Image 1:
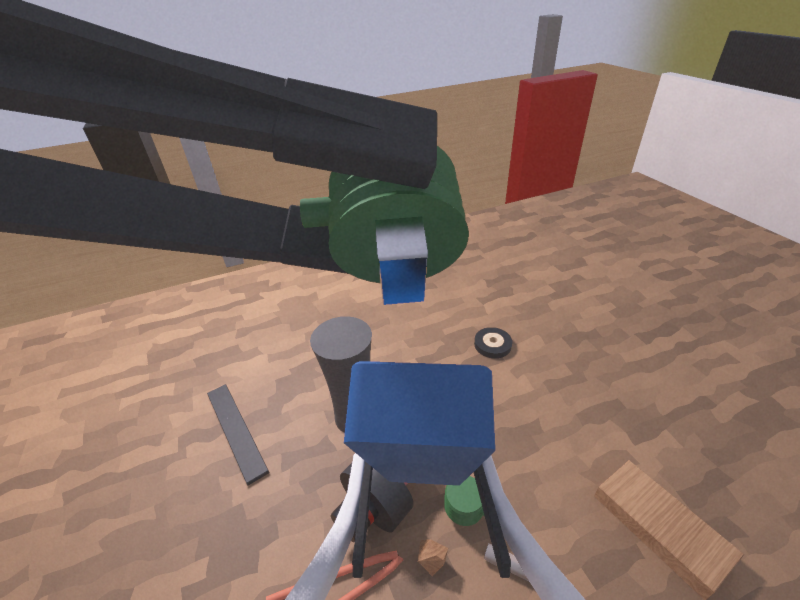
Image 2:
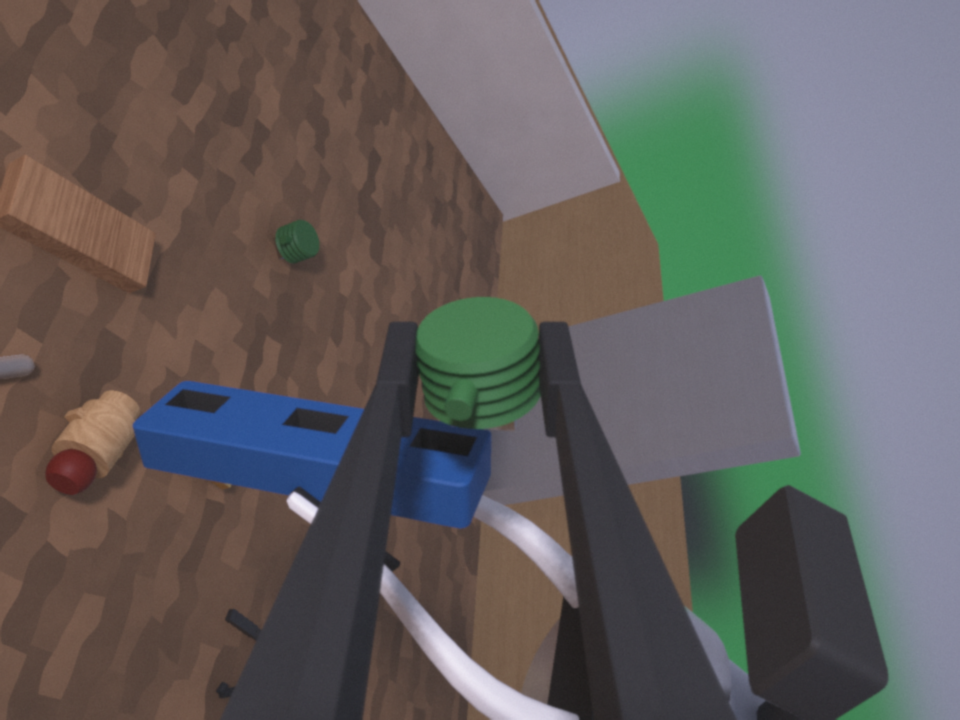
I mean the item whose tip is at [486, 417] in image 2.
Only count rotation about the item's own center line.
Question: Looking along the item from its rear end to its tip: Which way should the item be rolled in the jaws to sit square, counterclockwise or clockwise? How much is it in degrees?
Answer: 13 deg counterclockwise
